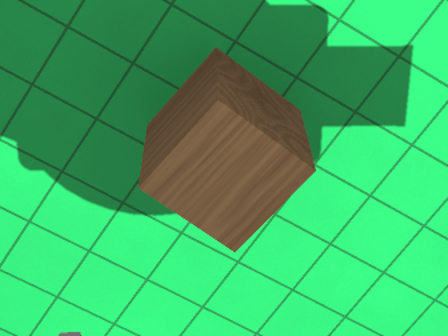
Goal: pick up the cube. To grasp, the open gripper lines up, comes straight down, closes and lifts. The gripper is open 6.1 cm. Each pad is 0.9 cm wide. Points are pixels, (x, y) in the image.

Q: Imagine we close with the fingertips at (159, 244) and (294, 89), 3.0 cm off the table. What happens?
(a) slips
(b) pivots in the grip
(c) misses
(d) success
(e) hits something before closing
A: d
